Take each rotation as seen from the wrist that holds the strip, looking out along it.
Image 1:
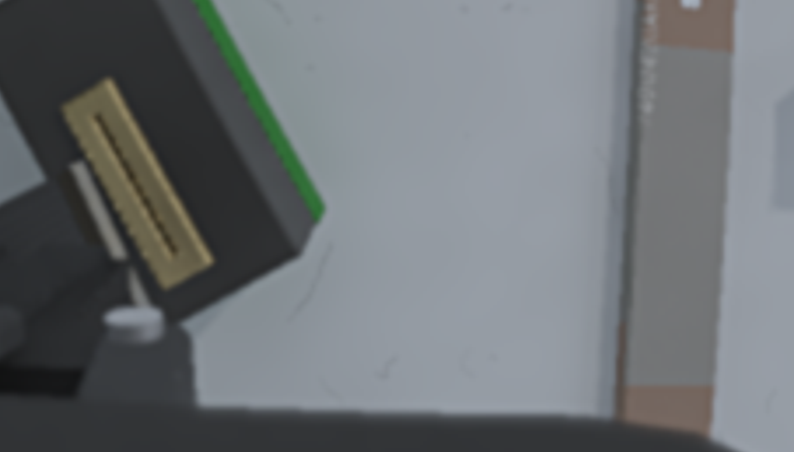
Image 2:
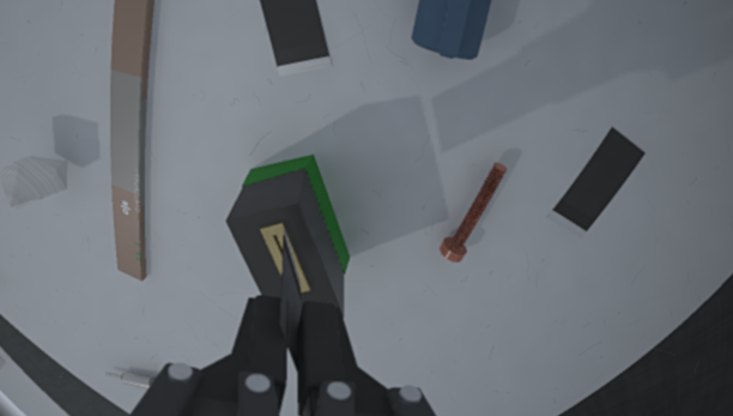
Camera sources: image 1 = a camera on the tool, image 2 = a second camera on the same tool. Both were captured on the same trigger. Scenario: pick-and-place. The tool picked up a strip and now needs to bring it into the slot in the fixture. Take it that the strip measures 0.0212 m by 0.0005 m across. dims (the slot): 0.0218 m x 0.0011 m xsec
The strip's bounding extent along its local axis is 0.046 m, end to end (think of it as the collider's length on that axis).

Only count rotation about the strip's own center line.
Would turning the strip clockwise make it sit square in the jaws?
yes
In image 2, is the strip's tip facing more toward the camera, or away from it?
away
